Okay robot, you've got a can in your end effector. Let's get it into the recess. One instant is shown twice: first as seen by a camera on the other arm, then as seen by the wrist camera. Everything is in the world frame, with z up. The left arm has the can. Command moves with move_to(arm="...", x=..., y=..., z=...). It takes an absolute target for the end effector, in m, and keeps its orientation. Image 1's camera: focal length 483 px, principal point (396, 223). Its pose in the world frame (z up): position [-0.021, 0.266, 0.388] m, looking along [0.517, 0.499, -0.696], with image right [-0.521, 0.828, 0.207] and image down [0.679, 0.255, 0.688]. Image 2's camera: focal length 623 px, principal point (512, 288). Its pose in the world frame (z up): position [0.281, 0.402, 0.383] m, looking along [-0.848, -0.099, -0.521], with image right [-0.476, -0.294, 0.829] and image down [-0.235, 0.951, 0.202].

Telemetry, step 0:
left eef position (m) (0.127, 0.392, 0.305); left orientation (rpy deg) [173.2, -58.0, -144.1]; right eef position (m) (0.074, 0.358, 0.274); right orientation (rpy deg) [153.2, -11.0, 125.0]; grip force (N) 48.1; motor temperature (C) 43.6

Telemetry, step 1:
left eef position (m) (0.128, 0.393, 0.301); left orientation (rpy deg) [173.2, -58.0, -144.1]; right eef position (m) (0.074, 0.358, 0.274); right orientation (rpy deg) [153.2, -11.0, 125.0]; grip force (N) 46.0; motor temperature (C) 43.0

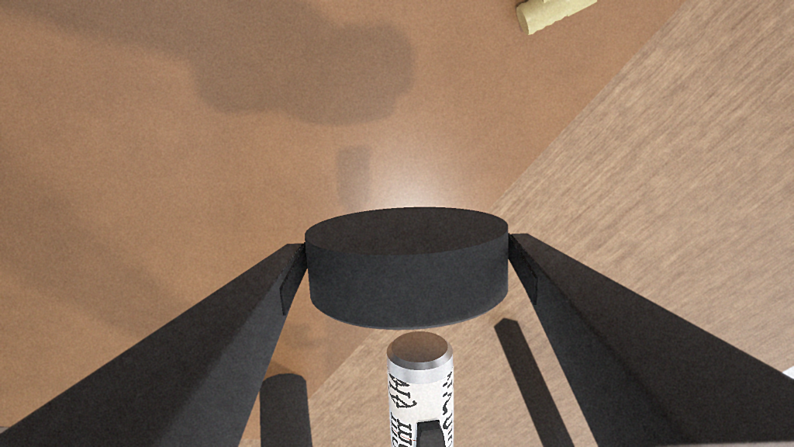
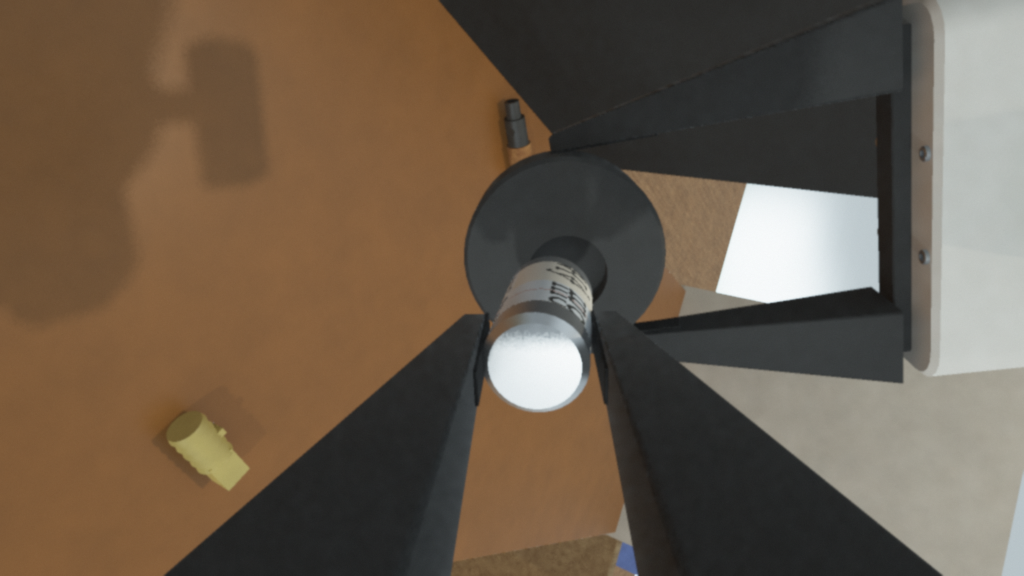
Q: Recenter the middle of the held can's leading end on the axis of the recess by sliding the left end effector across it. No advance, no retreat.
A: move_to(arm="left", x=0.124, y=0.392, z=0.307)

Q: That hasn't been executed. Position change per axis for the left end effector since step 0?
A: (0.001, 0.001, -0.004)

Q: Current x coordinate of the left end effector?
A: 0.128

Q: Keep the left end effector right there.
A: move_to(arm="left", x=0.128, y=0.393, z=0.301)
